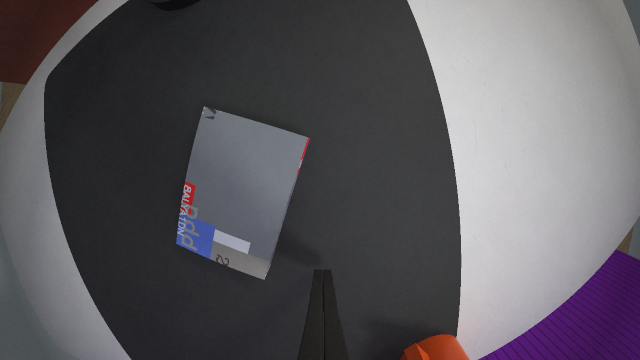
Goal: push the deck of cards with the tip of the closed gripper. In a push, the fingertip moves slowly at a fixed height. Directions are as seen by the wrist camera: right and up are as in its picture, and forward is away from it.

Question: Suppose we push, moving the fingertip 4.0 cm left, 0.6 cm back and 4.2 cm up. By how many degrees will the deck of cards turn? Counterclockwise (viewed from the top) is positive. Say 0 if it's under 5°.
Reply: 0
